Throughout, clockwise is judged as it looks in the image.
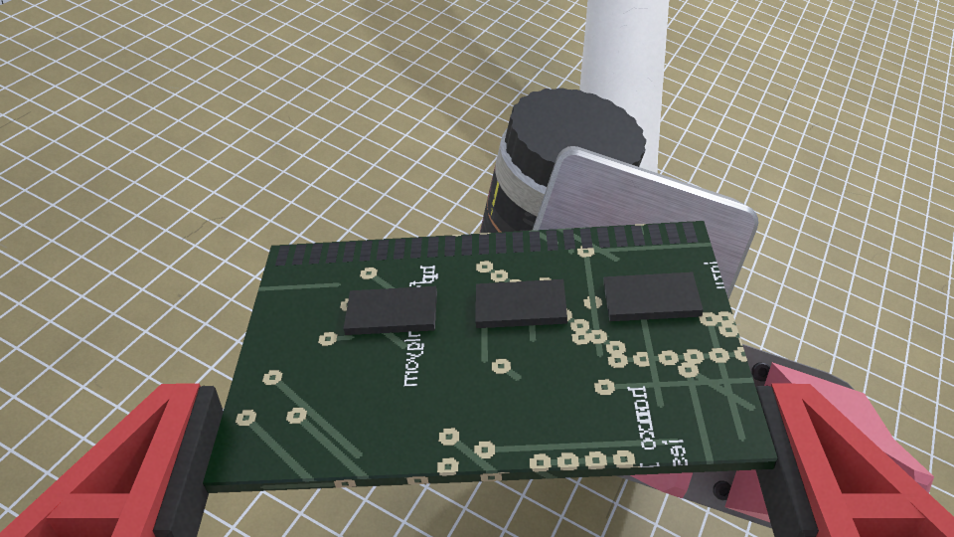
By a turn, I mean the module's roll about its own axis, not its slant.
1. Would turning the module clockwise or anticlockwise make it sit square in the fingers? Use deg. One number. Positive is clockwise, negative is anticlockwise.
4
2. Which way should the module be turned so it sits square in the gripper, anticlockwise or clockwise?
Clockwise
